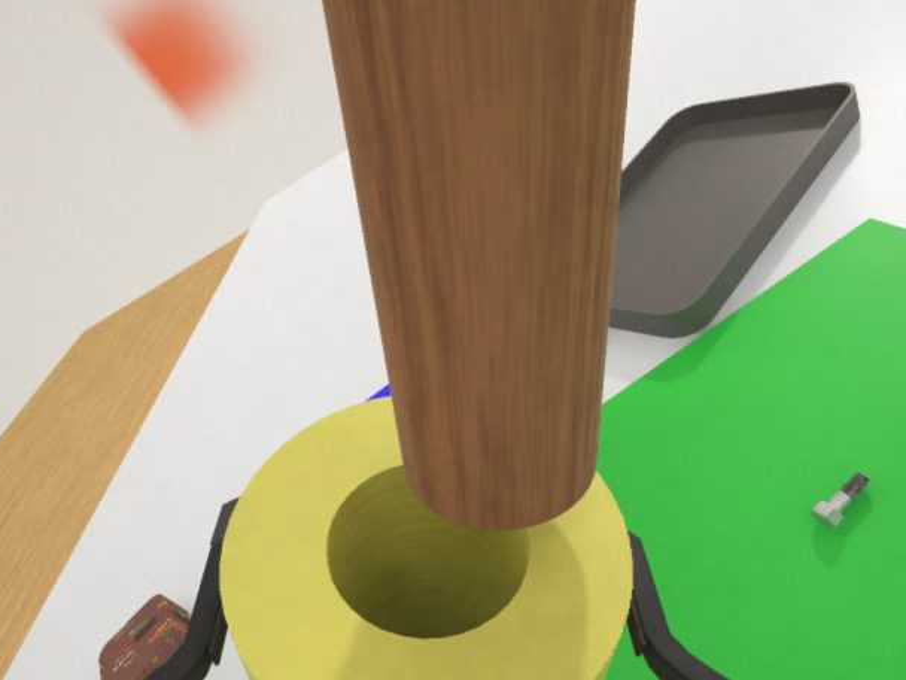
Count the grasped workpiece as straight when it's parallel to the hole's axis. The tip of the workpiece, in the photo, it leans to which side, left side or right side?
right

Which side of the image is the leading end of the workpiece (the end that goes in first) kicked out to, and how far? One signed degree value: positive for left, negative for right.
-6°

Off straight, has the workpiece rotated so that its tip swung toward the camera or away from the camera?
Toward the camera

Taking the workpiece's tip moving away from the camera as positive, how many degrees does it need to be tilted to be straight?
2°

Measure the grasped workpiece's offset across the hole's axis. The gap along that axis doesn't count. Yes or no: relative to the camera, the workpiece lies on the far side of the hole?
Yes

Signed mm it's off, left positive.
-10.4 mm

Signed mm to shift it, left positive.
10.4 mm
